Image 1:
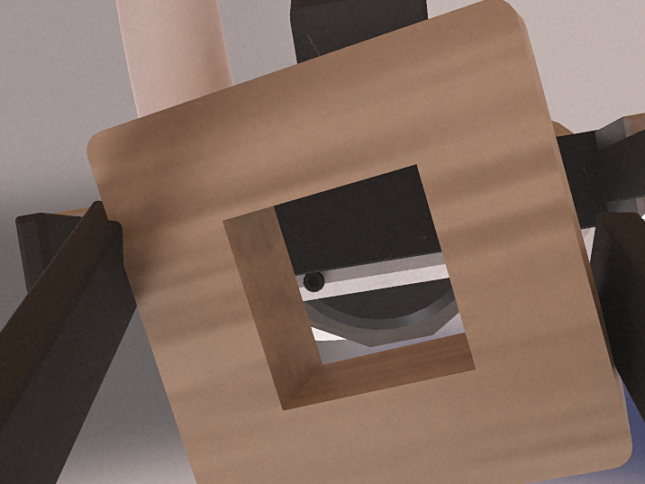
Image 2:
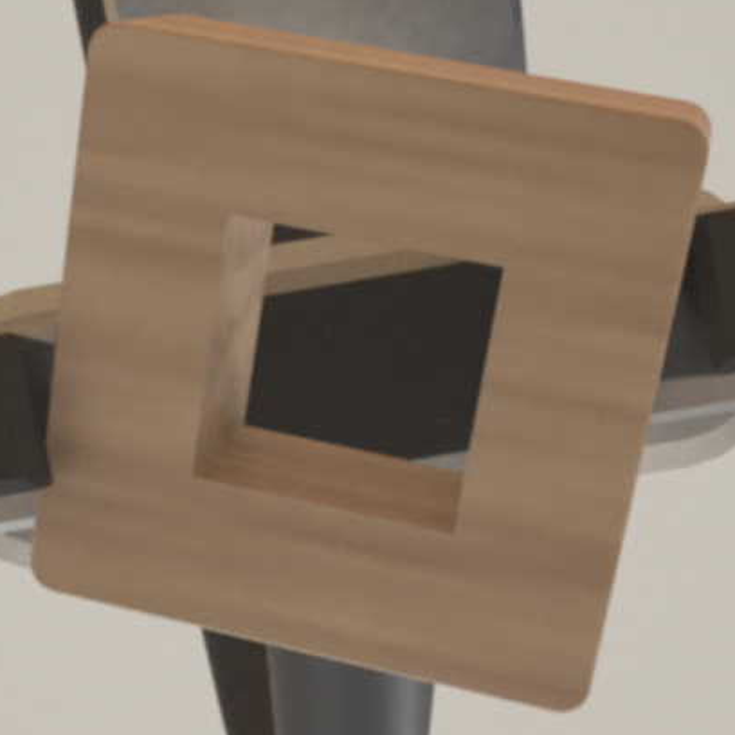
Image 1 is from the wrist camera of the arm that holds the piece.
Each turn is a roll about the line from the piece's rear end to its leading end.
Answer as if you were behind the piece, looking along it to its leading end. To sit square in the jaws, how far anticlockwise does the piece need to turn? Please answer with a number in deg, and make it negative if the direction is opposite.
-18.7
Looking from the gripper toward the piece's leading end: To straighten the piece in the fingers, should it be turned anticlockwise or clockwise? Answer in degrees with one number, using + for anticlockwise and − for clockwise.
-18.7
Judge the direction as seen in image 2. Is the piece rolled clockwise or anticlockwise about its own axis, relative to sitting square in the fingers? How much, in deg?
18.7° clockwise
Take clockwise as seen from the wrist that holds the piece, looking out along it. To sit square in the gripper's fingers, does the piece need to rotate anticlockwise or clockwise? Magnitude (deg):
18.7° clockwise
